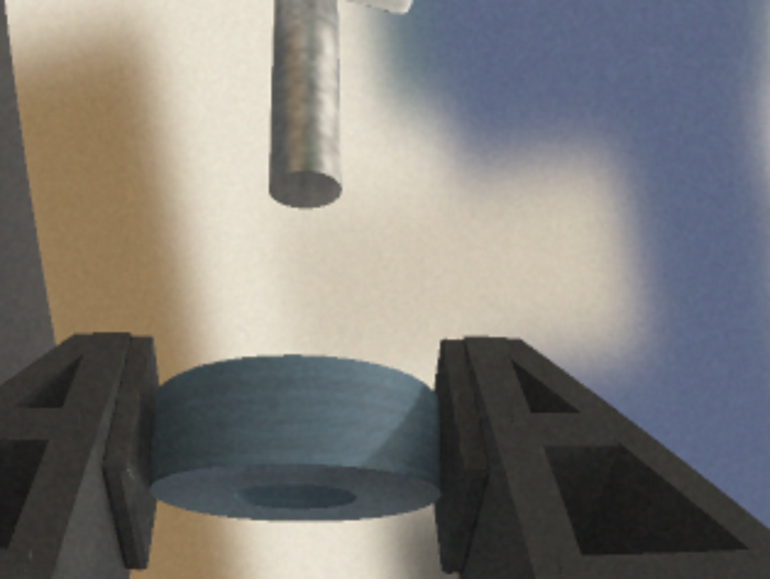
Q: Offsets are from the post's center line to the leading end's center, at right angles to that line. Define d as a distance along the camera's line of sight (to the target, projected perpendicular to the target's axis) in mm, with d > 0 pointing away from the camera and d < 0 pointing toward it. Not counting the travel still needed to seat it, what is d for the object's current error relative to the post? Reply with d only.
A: 1
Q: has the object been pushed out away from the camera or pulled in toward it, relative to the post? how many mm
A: pushed out away from the camera, 1 mm
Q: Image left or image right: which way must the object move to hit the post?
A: Image right
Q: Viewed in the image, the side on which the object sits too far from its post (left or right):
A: Left
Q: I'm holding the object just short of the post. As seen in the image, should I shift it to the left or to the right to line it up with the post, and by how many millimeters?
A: To the right, 1 mm
